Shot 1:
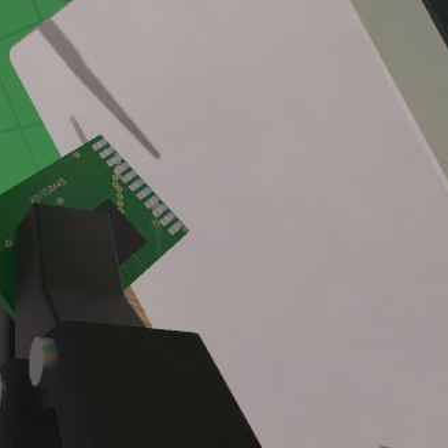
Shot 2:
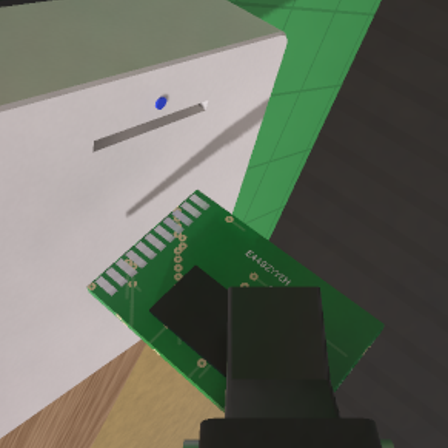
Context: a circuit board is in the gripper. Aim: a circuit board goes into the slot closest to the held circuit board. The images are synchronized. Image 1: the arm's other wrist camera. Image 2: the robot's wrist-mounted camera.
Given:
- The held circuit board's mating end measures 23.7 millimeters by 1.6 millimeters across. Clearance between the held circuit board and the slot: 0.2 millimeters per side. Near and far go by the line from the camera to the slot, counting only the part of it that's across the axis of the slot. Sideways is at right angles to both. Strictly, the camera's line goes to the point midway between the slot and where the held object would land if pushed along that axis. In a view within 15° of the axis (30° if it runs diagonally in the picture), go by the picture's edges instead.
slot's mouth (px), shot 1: [97, 165]
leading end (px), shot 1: [142, 182]
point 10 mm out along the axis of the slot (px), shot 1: [66, 186]
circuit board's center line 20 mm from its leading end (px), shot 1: [69, 235]
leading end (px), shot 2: [145, 237]
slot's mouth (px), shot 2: [155, 124]
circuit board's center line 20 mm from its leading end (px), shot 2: [242, 315]
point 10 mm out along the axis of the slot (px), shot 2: [204, 158]
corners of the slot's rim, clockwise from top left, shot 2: [94, 140], [208, 100], [205, 110], [92, 152]
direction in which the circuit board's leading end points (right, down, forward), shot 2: [-0.76, -0.53, 0.38]
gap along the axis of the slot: 6.2 mm
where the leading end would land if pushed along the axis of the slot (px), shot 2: [118, 215]
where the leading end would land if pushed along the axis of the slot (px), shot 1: [161, 168]
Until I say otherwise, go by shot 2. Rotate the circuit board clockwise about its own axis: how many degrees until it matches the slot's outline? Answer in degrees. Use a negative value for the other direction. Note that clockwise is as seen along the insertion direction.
22
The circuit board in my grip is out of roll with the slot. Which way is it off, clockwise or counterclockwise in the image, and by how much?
Counterclockwise, by 22°.
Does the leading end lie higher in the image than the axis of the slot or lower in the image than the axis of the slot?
lower
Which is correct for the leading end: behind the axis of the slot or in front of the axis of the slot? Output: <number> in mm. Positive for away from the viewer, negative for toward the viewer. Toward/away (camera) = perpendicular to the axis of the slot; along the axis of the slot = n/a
7.7
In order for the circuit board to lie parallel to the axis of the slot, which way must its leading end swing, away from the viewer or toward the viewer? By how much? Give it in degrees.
0°
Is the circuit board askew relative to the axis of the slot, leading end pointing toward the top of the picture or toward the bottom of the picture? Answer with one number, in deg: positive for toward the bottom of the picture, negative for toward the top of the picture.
0
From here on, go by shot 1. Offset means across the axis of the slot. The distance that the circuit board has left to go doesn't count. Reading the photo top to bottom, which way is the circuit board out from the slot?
Toward the bottom
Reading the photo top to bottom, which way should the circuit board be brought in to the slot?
Toward the top
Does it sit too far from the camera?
No.
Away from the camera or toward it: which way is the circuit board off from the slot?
toward
